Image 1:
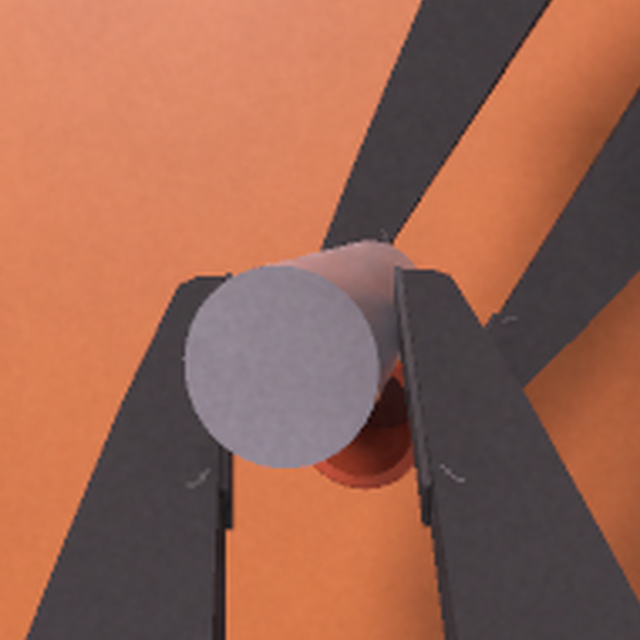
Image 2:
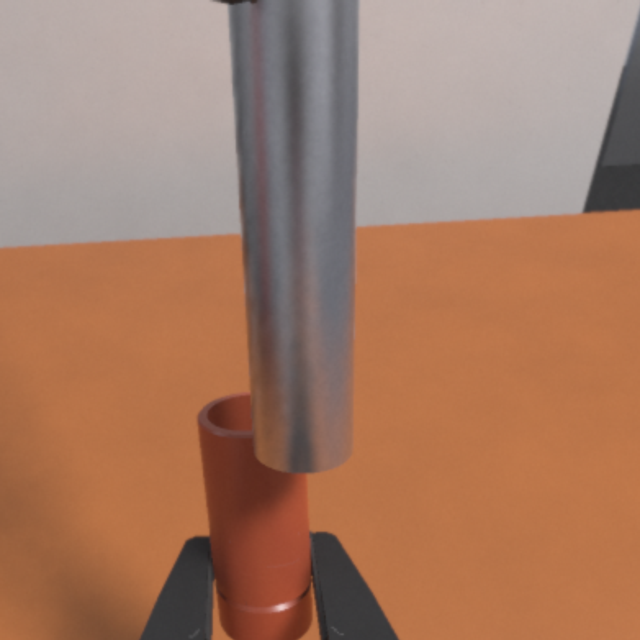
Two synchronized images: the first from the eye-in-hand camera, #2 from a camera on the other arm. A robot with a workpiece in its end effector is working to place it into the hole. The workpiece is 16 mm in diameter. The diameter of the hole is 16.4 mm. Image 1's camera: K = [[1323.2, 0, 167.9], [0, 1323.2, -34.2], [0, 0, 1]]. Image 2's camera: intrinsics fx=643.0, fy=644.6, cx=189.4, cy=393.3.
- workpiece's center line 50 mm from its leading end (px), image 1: (337, 321)
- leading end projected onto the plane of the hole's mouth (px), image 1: (371, 294)
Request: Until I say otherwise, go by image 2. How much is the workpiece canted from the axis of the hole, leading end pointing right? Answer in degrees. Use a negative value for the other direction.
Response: -1
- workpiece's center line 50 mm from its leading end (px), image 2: (295, 114)
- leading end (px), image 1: (371, 295)
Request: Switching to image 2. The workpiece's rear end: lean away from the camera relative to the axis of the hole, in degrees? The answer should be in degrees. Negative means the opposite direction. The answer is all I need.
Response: -2
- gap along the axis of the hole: 0 mm
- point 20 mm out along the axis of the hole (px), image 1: (346, 447)
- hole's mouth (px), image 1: (359, 419)
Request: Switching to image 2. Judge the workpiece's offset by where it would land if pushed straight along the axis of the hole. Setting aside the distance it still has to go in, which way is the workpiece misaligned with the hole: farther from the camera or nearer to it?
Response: Nearer
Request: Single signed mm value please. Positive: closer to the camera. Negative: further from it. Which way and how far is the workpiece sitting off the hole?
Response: 16
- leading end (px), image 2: (302, 447)
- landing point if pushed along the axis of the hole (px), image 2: (302, 449)
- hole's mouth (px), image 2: (249, 411)
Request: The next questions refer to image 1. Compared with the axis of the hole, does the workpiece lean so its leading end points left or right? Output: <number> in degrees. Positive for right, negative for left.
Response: 0
